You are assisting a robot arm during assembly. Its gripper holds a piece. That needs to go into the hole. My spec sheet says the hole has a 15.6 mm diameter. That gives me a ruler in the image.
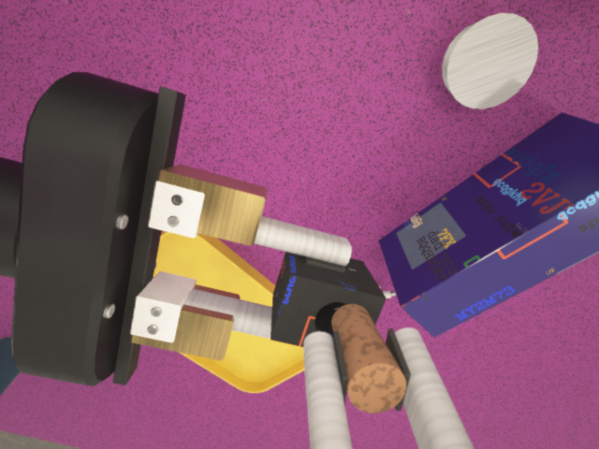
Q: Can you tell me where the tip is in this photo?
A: [351, 321]

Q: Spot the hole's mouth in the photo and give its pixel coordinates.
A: [336, 321]

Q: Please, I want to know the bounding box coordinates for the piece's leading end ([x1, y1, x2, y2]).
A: [331, 304, 370, 338]

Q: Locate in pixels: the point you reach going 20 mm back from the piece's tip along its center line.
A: [364, 357]

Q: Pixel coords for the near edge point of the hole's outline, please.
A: [329, 303]

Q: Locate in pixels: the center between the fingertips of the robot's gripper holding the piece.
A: [360, 347]

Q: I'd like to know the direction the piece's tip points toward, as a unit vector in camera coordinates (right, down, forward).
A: [-0.06, -0.25, 0.97]

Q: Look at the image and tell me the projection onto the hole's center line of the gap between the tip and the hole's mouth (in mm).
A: 0.9

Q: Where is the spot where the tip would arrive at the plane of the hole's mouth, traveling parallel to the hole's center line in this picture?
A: [350, 320]

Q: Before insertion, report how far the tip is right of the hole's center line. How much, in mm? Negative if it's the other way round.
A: 5.2

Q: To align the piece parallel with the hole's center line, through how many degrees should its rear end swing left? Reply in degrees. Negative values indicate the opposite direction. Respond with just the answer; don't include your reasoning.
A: 1

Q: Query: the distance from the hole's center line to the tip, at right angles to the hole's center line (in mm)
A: 5.3
